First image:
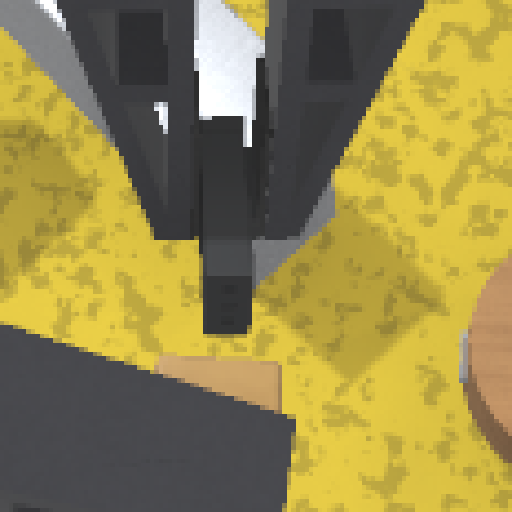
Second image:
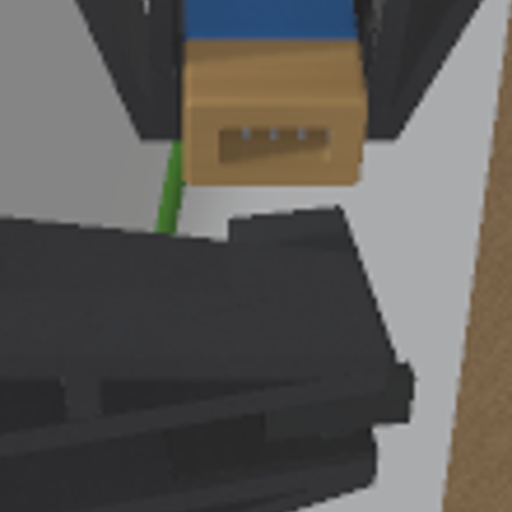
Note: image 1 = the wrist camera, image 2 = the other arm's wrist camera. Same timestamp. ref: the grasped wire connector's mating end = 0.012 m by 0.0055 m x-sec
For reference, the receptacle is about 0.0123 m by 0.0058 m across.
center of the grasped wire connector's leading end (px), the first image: (228, 306)
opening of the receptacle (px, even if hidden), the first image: (216, 395)
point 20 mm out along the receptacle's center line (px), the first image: (222, 236)
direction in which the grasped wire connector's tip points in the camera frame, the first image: [0.00, 0.72, -0.69]
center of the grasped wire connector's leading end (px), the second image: (284, 229)
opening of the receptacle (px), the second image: (274, 146)
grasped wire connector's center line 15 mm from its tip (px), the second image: (317, 338)
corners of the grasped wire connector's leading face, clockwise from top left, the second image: (227, 215), (342, 203), (339, 241), (226, 254)
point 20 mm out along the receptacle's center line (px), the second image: (284, 290)
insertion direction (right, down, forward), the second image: [0.00, -0.65, 0.76]
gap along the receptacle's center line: 1.1 cm
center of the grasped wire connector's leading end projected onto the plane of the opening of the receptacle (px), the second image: (278, 152)
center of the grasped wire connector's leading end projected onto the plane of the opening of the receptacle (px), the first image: (225, 397)

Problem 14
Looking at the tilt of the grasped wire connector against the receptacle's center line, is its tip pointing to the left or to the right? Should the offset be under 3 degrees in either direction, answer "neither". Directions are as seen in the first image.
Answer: right

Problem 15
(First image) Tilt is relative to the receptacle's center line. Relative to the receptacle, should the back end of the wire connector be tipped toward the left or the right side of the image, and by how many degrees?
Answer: Toward the right side, 5 degrees

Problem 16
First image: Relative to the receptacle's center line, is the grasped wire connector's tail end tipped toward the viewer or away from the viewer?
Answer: away

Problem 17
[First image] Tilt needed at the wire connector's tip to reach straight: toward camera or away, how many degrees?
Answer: Away, 9°

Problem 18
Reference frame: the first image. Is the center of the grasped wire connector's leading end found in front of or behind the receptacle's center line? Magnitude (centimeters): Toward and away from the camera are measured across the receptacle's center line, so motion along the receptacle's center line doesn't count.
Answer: 0.1 cm behind

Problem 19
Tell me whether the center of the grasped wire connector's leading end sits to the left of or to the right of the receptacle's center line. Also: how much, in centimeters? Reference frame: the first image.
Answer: 0.1 cm right

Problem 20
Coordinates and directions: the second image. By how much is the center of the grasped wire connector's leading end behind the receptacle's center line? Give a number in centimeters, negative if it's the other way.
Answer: 0.1

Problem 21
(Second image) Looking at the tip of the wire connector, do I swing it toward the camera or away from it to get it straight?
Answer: Toward

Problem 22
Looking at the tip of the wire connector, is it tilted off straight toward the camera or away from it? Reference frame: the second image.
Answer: Away
